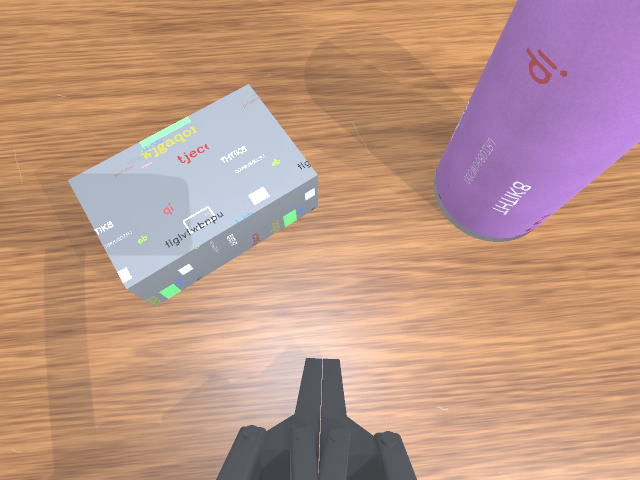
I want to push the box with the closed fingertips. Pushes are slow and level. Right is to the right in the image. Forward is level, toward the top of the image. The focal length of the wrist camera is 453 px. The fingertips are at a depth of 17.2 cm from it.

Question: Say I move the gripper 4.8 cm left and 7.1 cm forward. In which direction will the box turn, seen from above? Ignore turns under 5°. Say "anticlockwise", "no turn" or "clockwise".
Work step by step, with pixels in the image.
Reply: The push goes from [321, 380] to [211, 210].
In the image, it goes mostly up.
The center of mass is at [202, 194]. Projected to the push's height, it's at [205, 199].
The push's line passes through the center of mass.
Pushing up, through the center of mass, slides it with almost no turn.
Answer: no turn
